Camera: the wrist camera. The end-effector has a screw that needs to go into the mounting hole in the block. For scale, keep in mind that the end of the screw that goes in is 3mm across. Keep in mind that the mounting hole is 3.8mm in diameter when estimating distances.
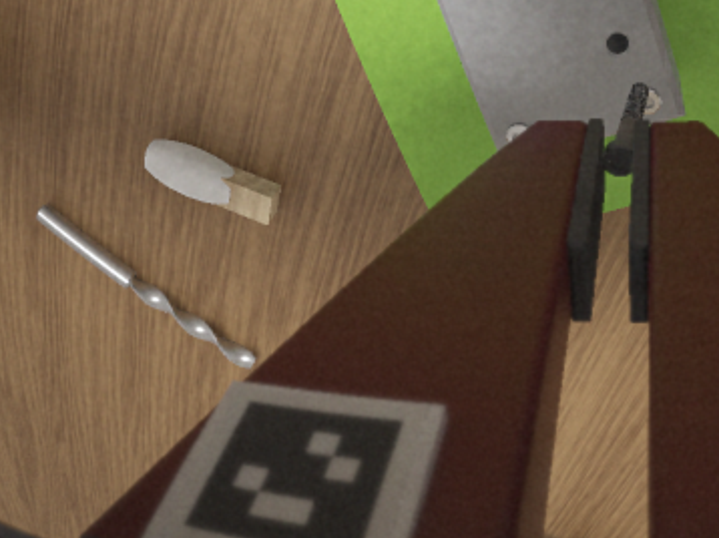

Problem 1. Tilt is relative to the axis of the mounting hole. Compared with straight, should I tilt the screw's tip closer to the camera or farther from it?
Closer to the camera.
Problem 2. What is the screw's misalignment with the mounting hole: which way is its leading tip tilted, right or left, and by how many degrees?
Right, 7 degrees
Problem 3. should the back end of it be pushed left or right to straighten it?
right
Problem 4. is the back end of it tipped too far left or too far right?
left
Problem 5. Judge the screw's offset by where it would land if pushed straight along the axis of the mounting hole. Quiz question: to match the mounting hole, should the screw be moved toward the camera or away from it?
Toward it
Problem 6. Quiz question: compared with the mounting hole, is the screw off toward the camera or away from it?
Away from it
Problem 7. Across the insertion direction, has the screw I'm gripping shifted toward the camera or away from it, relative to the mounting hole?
It has shifted away from the camera.
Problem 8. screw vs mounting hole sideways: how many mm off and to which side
4 mm, right
